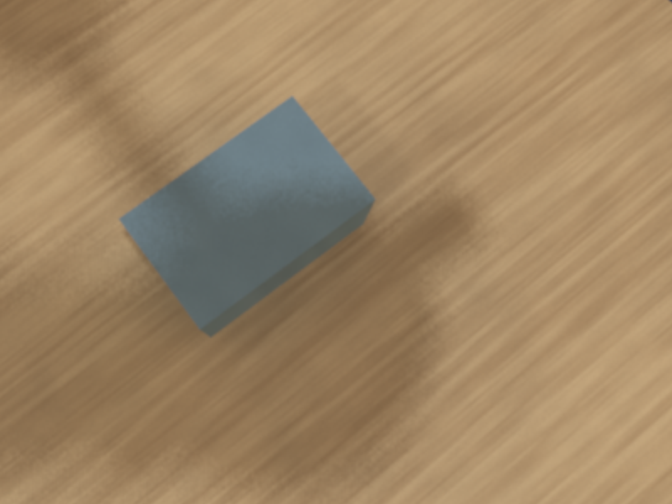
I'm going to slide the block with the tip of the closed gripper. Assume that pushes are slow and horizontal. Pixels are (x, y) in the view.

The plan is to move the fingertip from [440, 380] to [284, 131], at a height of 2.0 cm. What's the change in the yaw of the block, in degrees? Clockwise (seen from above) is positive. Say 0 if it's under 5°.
-46
